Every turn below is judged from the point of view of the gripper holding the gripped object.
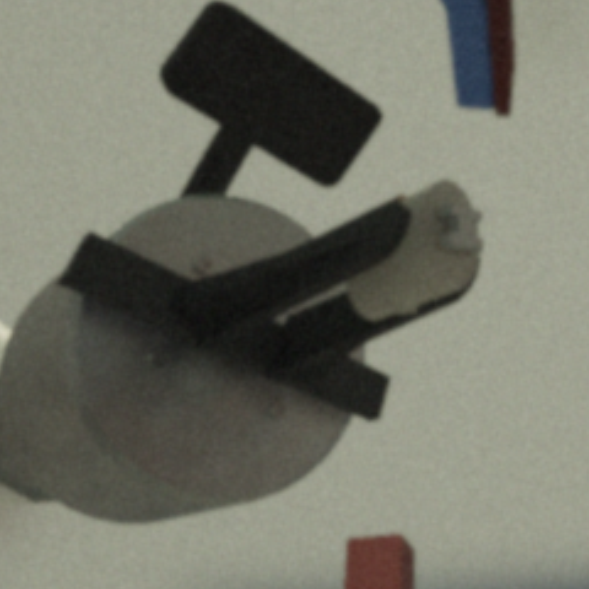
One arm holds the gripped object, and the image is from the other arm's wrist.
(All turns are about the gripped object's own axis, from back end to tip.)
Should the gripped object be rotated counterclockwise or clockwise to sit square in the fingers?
Counterclockwise
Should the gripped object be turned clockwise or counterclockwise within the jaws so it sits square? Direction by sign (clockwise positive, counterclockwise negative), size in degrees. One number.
-19
